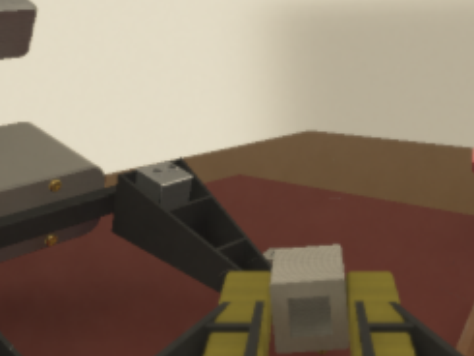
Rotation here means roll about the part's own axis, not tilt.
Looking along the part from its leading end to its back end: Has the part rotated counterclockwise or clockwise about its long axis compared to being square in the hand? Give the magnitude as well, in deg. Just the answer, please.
Clockwise, 4 degrees
